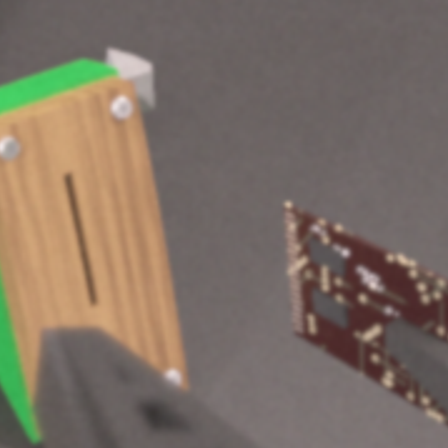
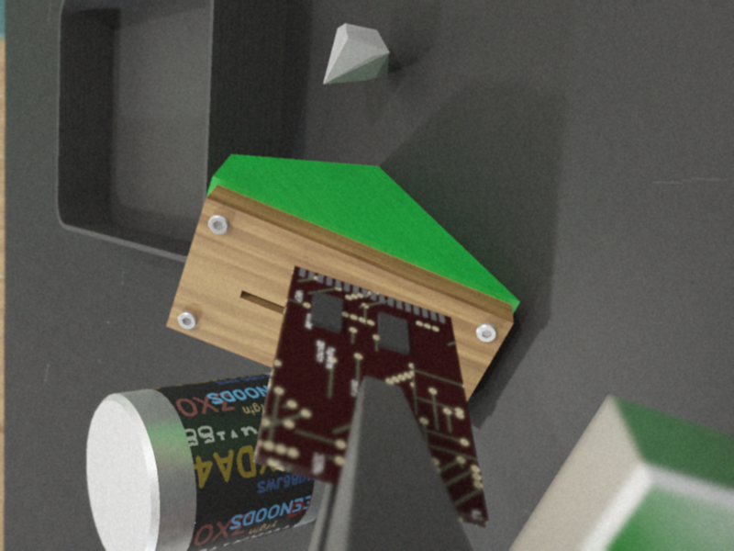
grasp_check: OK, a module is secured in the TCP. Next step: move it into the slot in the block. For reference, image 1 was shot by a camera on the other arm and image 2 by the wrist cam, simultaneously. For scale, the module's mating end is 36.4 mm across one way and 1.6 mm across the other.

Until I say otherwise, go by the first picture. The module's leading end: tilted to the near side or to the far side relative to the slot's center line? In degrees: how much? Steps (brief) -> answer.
If it were straight, the module would be seen about 42° from end-on
It's seen about 48° from end-on
Its back end leans 48 - 42 = 6° to the far side, so its leading end points to the near side
So: 6 degrees to the near side
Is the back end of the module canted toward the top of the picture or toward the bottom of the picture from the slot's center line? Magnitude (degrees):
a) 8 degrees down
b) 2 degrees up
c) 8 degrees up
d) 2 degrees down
d
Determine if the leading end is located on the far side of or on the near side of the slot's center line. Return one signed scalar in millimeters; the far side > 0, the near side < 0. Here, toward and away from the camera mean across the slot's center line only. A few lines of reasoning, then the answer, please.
The first picture: leading end at (291, 269), slot at (82, 240)
The second picture: leading end at (372, 294), slot at (302, 318)
Let g be the gap along the axis, d the offset away from the first picture's camera, and s the offset downward in the first picture
s ≈ -15.6 mm
In the first picture it looks 50.2 mm out along the axis: 0.54 g + 0.84 d + 0.04 s = 50.2
In the second picture it looks -10.1 mm out along the axis: 0.55 g - 0.62 d + 0.56 s = -10.1
Solving: g = 38.1 mm, d = 36.0 mm
So: 36.0
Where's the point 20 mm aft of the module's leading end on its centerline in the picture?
(345, 298)
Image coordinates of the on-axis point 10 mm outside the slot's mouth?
(101, 250)
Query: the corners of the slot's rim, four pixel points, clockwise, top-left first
(63, 174), (72, 171), (99, 304), (91, 307)
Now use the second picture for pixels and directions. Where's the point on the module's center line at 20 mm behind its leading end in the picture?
(373, 344)
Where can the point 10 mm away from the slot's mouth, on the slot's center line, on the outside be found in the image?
(295, 337)
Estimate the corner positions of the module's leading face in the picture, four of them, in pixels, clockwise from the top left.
(294, 264), (451, 316), (448, 322), (292, 270)
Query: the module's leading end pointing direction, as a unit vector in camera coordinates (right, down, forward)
[0.00, -0.46, 0.89]
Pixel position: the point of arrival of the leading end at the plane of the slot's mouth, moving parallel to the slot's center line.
(388, 223)
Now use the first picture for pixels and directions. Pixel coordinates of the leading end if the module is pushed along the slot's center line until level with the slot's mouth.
(206, 232)
